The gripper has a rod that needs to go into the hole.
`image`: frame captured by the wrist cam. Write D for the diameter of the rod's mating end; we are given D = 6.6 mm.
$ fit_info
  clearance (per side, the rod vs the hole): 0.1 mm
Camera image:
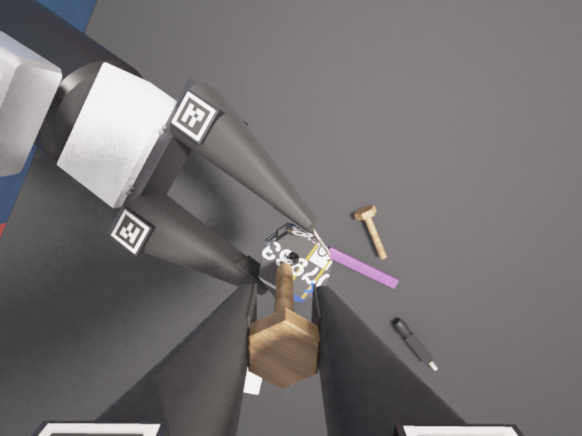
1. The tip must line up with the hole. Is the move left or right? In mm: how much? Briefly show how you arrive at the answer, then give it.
Tip at [285, 270], hole at [291, 259]
Gap along the axis ≈ 7.6 mm
Pushed straight in, it lands at [285, 263]
Its miss has a component of 6.6 px left
Scale that way ≈ 2.27 px/mm
Offset = 6.6 / 2.27 = 2.9 mm
Answer: right, 2.9 mm
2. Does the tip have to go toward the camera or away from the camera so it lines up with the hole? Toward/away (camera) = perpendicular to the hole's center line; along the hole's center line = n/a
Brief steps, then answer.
Tip at [285, 270], hole at [291, 259]
Gap along the axis ≈ 7.6 mm
Pushed straight in, it lands at [285, 263]
Its miss has a component of 4.0 px away from the camera
Scale that way ≈ 2.11 px/mm
Offset = 4.0 / 2.11 = 1.9 mm
Answer: toward
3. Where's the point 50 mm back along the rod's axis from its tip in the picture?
[283, 348]
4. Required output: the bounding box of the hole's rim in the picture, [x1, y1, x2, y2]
[283, 251, 299, 266]
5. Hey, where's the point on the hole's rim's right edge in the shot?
[299, 259]
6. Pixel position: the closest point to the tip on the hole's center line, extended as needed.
[291, 266]
